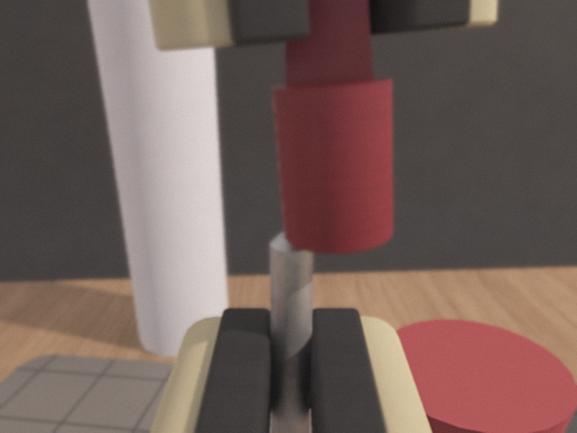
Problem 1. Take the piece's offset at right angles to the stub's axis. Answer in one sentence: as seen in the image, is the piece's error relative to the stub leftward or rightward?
Its error is rightward.
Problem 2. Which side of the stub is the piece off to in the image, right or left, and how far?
Right, 5.9 mm
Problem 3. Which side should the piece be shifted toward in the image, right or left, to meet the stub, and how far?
Left, 5.9 mm
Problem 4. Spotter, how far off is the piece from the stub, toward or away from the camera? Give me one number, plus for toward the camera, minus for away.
+0.8 mm
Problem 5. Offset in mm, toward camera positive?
0.8 mm
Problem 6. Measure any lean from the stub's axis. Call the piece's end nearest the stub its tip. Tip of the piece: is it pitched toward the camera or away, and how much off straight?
Away, 2°
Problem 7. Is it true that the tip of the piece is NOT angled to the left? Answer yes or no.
yes
